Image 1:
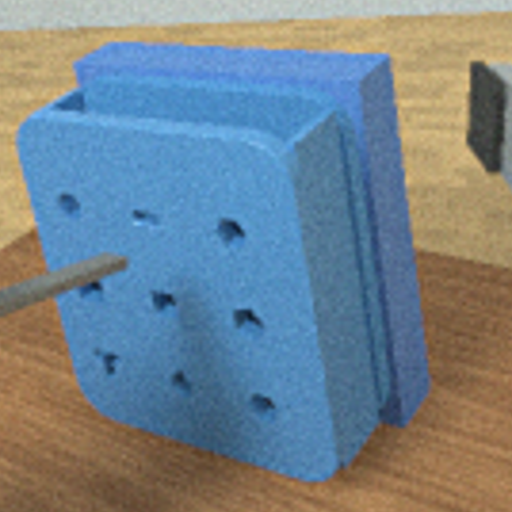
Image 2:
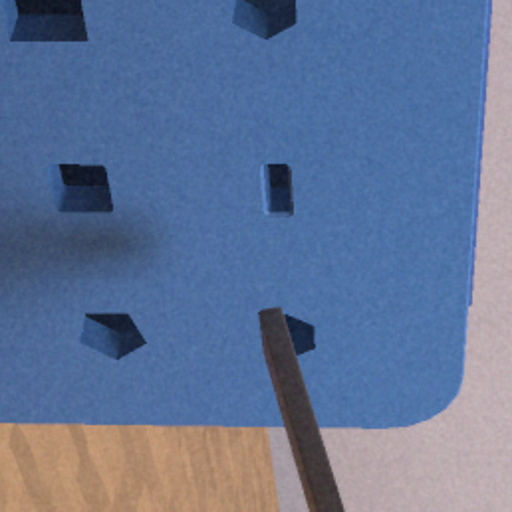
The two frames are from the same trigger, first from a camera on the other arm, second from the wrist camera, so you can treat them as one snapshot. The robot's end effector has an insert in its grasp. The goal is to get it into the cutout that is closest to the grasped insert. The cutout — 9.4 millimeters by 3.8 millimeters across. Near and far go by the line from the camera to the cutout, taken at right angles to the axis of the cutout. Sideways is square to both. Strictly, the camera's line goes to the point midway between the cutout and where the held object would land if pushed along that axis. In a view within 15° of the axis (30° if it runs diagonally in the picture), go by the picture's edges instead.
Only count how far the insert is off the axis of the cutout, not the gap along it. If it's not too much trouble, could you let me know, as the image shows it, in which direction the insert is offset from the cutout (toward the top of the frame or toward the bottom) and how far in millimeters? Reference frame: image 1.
Toward the bottom of the frame, 4.1 mm

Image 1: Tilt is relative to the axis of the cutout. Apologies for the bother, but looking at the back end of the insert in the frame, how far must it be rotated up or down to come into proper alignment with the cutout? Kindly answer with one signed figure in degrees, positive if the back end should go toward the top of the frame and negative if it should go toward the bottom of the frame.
-13°

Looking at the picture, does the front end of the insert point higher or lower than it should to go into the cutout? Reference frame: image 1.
lower

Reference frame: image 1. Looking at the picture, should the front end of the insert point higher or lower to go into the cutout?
higher

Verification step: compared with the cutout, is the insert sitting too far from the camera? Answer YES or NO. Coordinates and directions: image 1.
NO
